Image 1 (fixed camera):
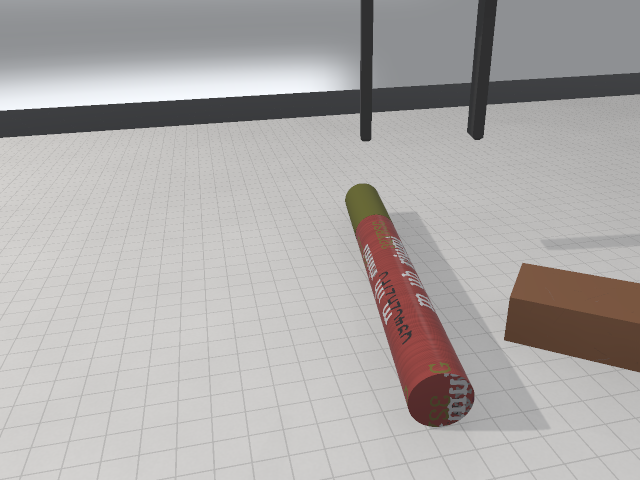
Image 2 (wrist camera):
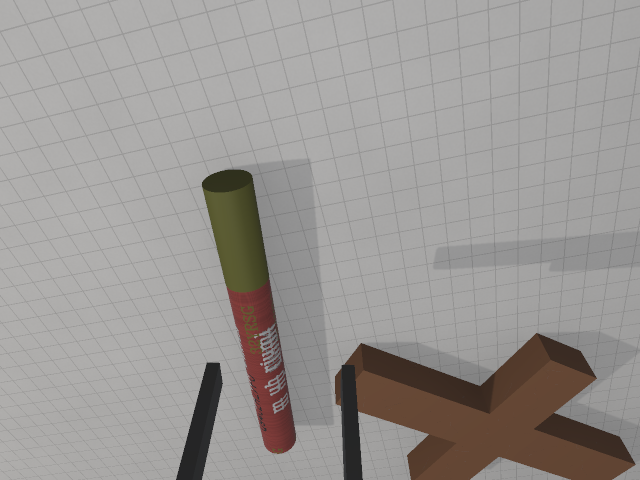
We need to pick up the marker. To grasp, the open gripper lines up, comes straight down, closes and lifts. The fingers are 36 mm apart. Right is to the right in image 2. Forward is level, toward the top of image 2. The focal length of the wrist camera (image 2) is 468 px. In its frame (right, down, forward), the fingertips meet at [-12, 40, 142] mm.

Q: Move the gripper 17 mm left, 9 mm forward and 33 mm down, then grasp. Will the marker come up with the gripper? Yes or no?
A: No

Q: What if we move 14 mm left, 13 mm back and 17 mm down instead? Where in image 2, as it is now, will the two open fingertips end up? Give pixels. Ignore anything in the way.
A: [195, 357] and [298, 359]
